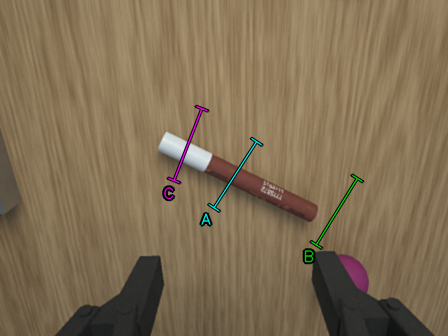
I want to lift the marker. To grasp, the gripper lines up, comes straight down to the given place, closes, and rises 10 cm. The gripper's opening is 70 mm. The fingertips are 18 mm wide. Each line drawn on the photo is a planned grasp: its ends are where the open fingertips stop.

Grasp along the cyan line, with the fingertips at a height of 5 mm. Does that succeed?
Yes.
